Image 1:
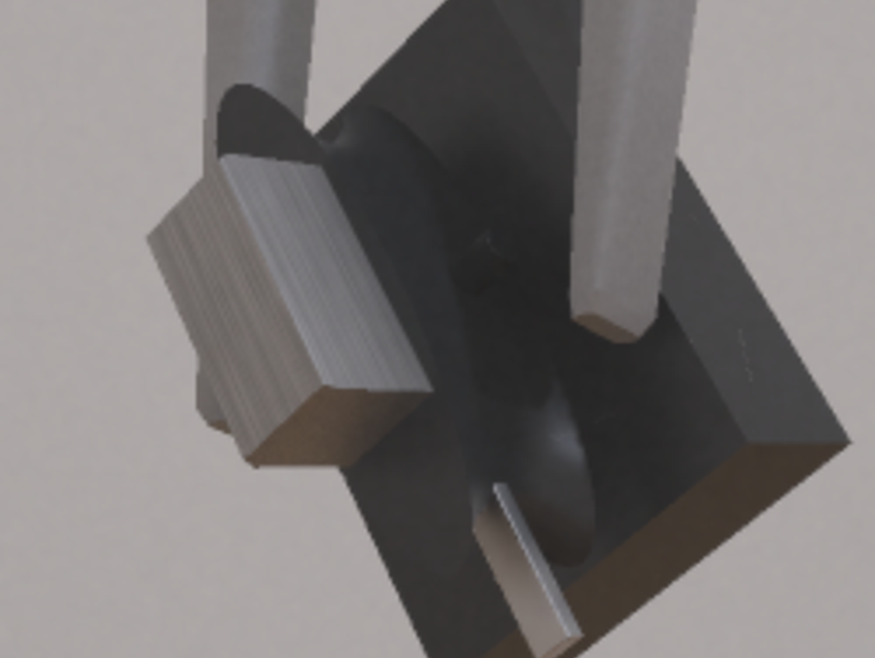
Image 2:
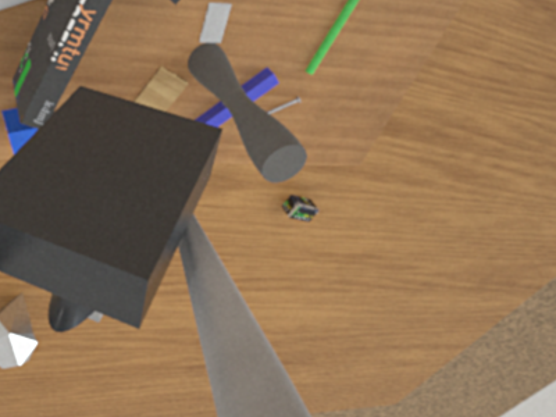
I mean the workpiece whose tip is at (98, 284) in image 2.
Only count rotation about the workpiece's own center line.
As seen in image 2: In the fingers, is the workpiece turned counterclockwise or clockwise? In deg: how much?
23° clockwise
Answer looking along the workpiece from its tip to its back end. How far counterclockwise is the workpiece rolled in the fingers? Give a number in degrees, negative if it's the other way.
23
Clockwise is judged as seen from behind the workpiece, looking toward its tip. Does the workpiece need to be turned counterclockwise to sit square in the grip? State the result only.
yes
